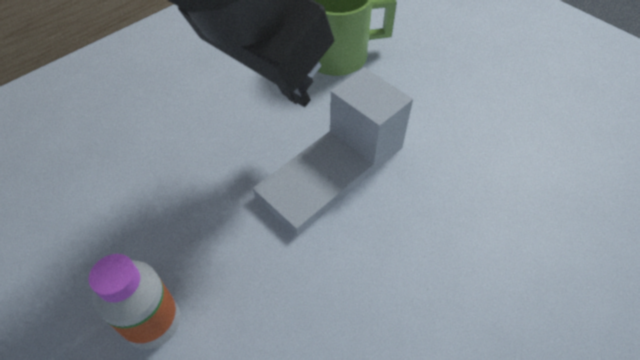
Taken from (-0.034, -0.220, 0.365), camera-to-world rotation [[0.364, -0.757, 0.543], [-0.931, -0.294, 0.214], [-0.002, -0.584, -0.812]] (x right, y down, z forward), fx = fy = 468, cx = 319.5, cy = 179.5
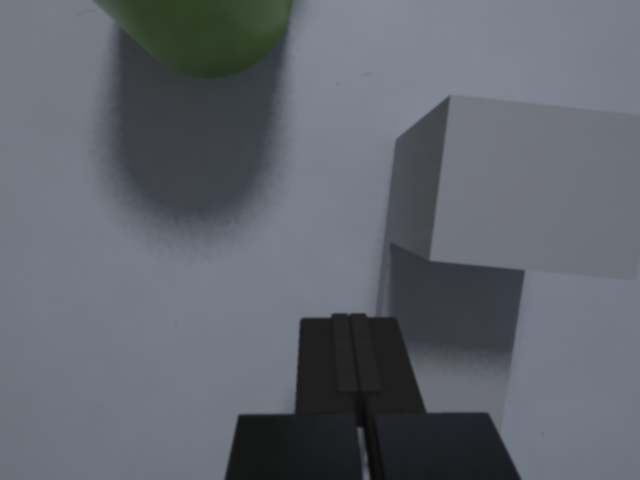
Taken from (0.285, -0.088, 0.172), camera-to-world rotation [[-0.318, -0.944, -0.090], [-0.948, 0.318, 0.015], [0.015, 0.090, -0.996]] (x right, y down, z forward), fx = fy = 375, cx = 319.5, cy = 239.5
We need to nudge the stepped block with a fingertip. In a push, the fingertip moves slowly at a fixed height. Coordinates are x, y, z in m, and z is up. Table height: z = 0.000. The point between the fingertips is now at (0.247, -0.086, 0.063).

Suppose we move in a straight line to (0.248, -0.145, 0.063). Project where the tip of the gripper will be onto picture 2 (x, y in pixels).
(535, 264)

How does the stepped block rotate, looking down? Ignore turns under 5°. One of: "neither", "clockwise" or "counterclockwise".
neither
